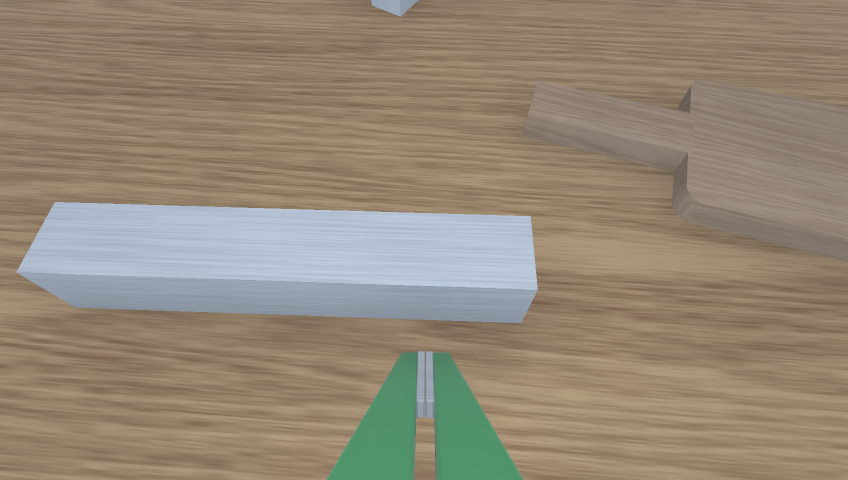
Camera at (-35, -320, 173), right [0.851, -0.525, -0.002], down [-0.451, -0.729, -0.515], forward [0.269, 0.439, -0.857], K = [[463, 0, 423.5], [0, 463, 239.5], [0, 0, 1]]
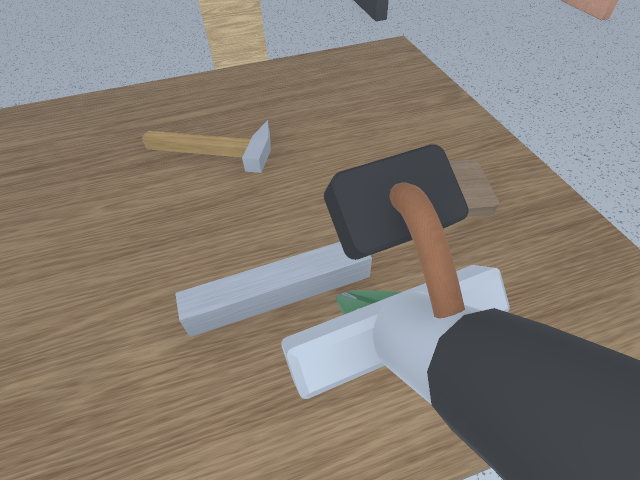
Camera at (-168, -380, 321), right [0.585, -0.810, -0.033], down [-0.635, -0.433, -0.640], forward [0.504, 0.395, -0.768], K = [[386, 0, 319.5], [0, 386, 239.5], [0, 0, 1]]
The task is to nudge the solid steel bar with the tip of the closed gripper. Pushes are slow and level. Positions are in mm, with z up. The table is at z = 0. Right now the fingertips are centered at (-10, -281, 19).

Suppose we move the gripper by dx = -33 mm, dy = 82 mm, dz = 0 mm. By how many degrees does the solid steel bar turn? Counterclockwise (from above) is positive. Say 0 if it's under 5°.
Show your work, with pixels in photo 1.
The push goes from (425, 358) to (244, 227).
In photo 1, it goes mostly left.
The center of mass is at (293, 263).
The push's line passes through the center of mass.
Pushing left, through the center of mass, slides it with almost no turn.
Answer: 0
